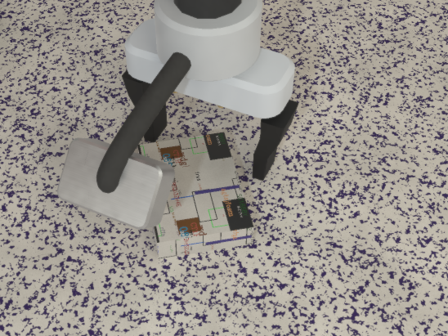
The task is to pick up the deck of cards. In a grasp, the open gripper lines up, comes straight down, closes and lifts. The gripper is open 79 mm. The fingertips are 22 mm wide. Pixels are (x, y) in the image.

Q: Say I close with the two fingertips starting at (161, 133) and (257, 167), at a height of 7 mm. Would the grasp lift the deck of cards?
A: No
